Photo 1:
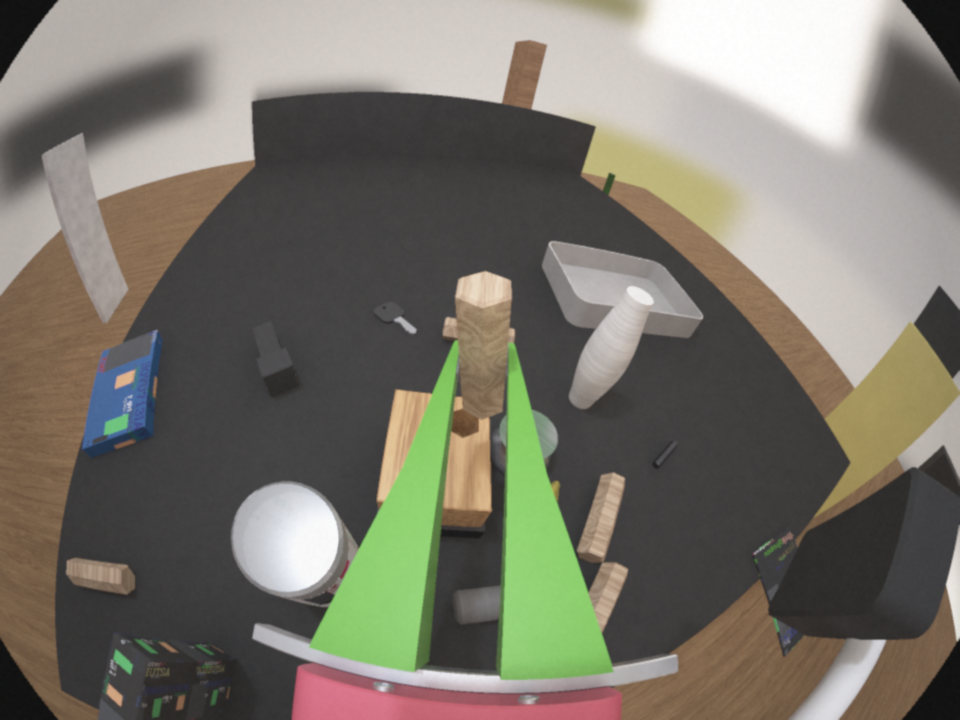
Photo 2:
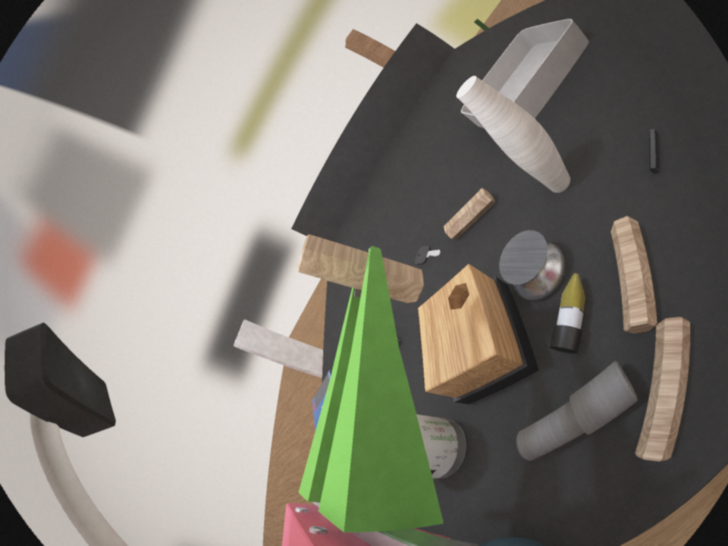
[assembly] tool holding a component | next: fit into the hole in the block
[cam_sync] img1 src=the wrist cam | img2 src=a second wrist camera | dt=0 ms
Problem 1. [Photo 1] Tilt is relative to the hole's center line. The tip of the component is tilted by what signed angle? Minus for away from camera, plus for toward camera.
-3.1°
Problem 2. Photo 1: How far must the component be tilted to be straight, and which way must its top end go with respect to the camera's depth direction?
3.1 degrees, top end away from the camera
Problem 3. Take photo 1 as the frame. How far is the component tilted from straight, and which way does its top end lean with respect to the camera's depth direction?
3.1 degrees, top end toward the camera
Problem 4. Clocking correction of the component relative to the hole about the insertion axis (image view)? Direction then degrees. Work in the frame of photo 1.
CCW 3.6 deg
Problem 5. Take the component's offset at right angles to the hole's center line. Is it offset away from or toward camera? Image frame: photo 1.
Toward
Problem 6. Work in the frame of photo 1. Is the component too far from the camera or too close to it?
Too close to the camera, by 16 mm.
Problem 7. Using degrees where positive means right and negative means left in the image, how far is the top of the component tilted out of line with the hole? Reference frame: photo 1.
-9.6°
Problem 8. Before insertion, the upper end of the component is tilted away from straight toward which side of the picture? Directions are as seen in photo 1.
Left
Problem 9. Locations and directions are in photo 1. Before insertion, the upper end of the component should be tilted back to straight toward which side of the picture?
Right
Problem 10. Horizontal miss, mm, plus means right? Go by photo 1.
7 mm
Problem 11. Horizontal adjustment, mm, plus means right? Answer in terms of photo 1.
-7 mm
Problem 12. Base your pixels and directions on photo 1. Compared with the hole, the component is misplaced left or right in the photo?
Right
